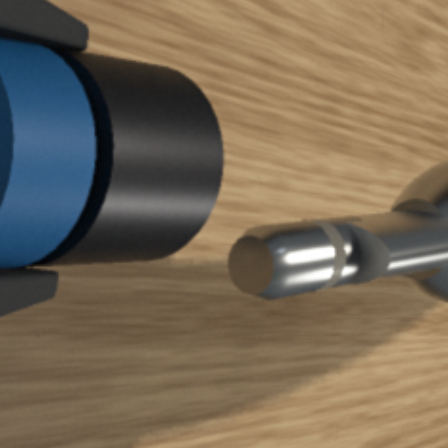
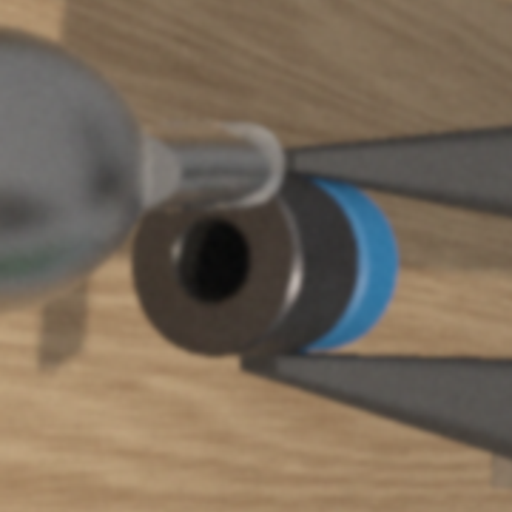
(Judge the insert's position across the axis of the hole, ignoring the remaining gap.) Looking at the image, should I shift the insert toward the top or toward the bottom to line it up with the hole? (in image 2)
Shift it toward the bottom of the image.

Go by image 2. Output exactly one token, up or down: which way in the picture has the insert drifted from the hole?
up

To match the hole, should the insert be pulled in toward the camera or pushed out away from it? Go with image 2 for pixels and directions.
Pushed out

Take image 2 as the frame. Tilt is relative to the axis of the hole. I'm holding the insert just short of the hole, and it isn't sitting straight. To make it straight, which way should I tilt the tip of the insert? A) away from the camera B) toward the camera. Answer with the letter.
B

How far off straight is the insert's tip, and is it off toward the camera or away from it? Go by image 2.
4°, away from the camera

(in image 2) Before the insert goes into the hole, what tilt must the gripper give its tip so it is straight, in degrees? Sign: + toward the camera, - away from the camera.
+4°

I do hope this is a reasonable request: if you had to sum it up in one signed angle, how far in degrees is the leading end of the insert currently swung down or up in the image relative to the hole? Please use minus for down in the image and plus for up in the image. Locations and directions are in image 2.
+4°

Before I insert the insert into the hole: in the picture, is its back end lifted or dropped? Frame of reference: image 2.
Dropped

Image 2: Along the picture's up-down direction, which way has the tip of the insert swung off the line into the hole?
Upward
